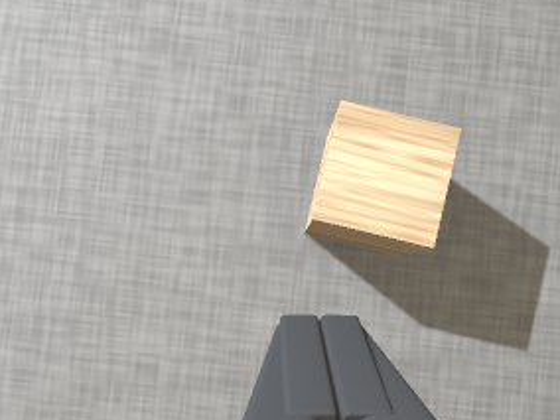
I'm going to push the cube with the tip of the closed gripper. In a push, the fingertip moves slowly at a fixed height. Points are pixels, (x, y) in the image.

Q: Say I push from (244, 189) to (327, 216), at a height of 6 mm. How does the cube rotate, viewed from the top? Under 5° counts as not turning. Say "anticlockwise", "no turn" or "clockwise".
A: anticlockwise

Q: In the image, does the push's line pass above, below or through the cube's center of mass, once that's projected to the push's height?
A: Below it

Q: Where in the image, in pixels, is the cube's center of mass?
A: (374, 186)

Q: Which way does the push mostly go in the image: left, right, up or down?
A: right
